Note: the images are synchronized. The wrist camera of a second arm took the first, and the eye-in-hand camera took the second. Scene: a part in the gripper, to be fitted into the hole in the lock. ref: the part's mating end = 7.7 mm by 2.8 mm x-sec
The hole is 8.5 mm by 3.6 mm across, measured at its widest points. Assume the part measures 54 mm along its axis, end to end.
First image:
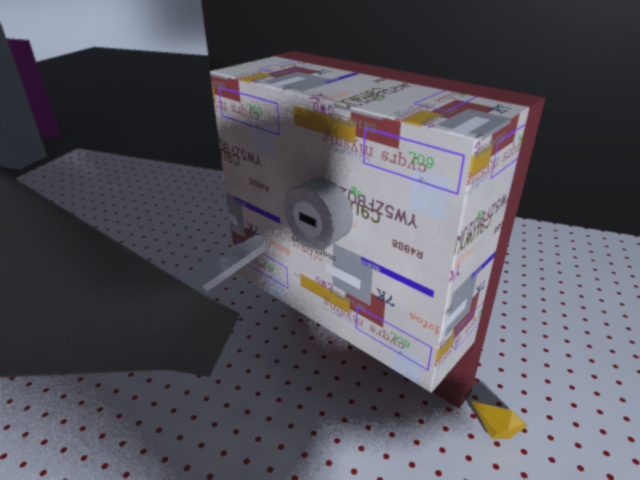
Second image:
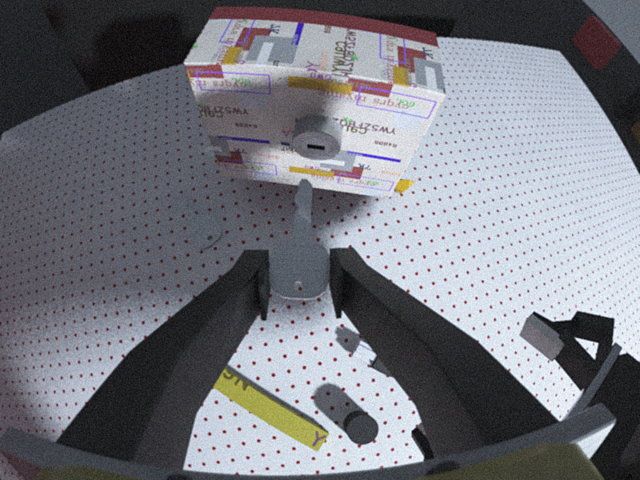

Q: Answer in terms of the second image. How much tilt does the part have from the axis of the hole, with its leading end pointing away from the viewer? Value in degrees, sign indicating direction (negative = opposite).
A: -1
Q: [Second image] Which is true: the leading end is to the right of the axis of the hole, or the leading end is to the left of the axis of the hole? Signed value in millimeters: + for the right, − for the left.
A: -3.1
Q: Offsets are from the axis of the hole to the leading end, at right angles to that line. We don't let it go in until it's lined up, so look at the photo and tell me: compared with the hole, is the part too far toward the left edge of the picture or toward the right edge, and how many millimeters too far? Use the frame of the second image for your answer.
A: Toward the left edge, 3.1 mm
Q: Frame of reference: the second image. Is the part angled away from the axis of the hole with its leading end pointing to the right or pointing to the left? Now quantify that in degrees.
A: 5° left
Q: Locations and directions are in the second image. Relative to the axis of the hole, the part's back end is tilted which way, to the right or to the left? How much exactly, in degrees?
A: 5° right
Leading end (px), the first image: (261, 239)
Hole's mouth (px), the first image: (307, 219)
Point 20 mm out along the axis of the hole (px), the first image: (265, 243)
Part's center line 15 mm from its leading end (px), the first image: (228, 261)
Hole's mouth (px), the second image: (316, 147)
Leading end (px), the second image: (304, 180)
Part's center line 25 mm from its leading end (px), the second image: (301, 231)
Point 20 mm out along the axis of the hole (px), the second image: (310, 182)
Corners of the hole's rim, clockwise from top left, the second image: (307, 143), (325, 146), (324, 150), (307, 148)
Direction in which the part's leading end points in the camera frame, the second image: [0.03, -0.95, 0.32]
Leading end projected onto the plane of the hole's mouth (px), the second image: (309, 146)
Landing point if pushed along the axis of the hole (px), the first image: (301, 217)
